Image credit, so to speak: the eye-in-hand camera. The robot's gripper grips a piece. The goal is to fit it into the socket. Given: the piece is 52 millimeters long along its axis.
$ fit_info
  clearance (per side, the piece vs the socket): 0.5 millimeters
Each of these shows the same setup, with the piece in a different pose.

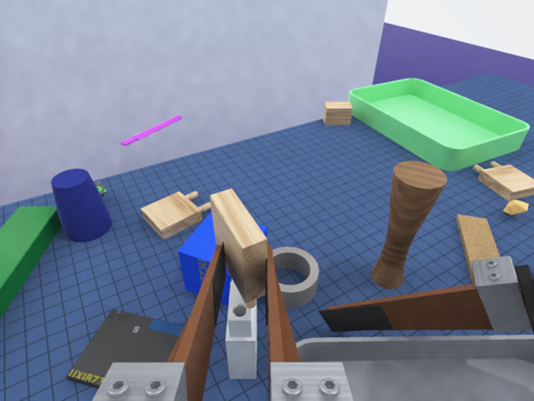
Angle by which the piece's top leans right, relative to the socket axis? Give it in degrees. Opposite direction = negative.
-1
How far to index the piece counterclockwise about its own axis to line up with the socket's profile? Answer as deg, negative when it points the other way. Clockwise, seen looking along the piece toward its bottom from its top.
-27
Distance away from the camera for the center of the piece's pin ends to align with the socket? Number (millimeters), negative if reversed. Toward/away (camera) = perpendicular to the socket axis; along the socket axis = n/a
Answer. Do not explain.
-2
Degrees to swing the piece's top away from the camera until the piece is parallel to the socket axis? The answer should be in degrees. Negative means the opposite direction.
3
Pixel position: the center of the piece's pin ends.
(241, 287)

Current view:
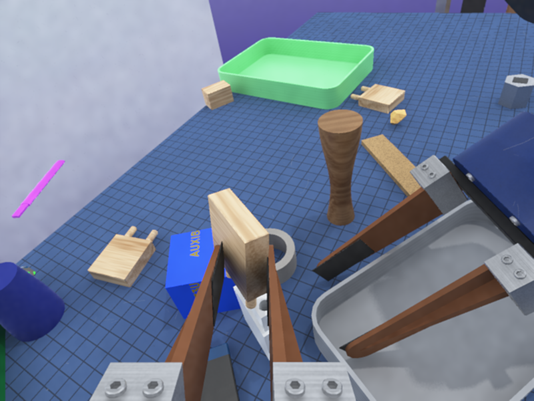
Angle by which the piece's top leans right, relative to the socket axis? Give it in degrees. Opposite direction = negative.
10
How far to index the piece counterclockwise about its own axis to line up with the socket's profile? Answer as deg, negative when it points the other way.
-1
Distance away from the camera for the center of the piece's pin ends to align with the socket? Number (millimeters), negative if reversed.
2
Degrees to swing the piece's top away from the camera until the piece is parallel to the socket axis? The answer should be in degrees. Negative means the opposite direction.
-3
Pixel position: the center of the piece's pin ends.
(240, 289)

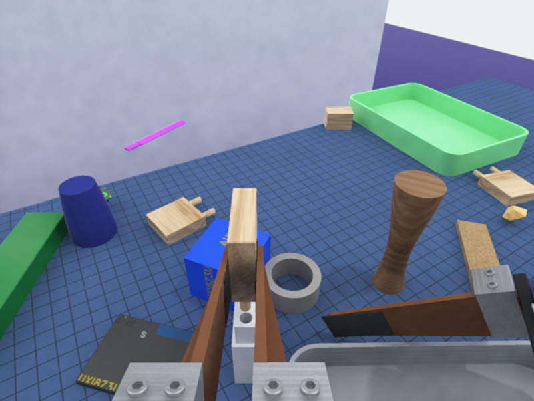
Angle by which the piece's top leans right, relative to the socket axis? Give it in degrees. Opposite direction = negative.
0
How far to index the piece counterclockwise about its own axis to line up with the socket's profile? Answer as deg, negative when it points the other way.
0
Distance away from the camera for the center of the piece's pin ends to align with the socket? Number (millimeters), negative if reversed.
0
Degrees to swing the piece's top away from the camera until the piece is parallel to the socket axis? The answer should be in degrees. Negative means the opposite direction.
0
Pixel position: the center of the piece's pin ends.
(246, 289)

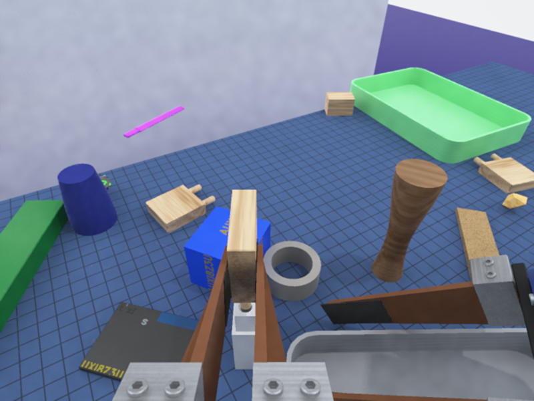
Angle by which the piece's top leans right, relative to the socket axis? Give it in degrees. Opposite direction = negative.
0
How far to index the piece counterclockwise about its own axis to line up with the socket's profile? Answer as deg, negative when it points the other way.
0
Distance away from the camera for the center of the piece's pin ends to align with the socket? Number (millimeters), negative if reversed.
2
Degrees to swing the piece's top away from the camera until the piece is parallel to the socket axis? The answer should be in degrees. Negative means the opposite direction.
3
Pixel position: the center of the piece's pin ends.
(246, 286)

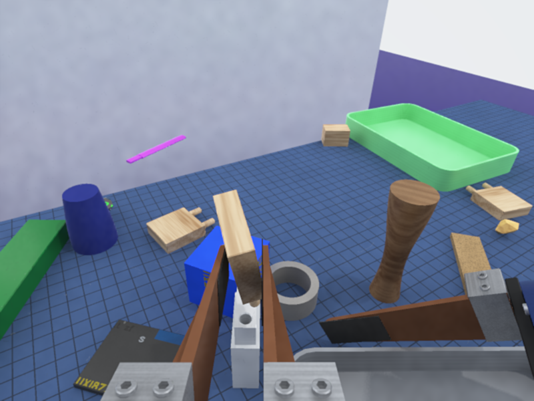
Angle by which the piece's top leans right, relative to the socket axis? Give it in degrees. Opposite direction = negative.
-8
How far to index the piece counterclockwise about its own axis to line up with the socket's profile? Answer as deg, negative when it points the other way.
-14
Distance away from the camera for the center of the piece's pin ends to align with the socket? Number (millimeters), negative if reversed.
-1
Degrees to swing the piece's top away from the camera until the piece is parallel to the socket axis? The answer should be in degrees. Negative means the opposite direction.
11
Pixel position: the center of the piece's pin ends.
(249, 284)
